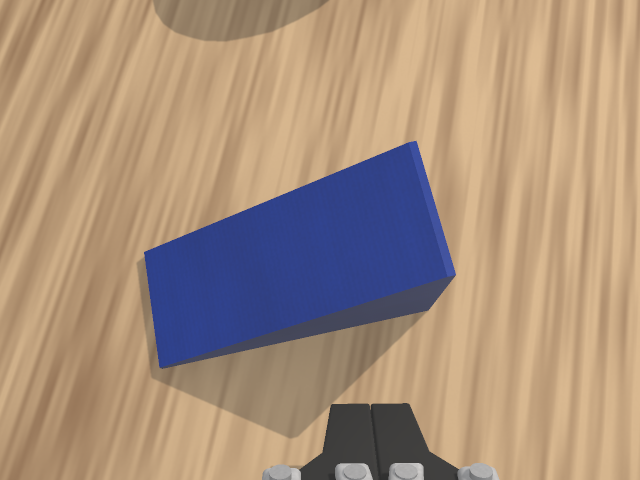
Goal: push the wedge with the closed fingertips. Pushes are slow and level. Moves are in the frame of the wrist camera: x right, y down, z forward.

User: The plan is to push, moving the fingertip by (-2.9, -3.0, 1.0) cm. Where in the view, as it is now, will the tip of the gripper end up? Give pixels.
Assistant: (257, 297)

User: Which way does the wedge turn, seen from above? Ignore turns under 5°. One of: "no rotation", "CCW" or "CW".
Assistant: CW

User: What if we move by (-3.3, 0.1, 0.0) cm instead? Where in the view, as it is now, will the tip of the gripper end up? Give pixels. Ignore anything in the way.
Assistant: (238, 424)

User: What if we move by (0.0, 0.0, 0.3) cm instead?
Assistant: (369, 418)
